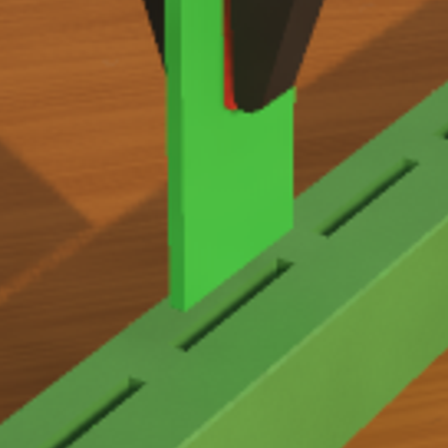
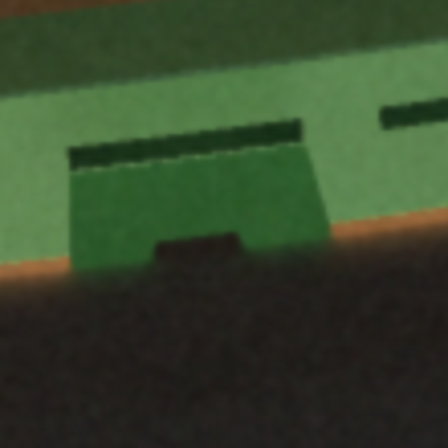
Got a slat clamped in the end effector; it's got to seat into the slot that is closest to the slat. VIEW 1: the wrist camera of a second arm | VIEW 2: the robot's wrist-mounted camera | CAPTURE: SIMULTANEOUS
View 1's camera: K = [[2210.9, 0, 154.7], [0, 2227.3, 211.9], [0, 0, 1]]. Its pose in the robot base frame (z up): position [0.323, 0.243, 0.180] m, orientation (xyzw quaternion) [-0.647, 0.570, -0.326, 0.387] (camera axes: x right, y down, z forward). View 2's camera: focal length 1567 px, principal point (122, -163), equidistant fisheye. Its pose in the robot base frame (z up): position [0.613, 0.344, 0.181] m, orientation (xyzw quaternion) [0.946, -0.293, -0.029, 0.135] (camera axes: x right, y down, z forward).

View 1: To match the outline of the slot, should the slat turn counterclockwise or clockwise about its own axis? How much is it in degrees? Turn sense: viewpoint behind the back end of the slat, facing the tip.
0.0°

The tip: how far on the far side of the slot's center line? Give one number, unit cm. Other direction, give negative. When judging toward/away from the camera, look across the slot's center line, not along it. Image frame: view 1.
0.00

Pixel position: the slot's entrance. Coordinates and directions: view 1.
(233, 303)

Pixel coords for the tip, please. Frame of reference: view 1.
(232, 267)

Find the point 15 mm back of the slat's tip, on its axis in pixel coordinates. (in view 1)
(232, 167)

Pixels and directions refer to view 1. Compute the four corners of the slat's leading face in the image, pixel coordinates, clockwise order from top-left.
(169, 307), (277, 224), (292, 229), (185, 312)

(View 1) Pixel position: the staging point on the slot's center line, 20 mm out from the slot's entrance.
(232, 171)

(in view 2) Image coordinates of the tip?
(188, 168)

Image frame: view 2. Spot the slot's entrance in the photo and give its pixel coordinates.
(185, 145)

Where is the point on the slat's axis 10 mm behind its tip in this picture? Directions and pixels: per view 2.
(195, 212)

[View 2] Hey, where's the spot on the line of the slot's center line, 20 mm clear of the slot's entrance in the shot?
(198, 233)

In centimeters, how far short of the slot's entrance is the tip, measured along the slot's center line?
0.56 cm

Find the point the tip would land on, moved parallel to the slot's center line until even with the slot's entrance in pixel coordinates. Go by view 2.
(185, 145)

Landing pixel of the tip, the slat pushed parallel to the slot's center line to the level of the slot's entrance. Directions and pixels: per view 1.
(233, 303)

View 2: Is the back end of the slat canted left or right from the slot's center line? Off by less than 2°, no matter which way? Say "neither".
neither
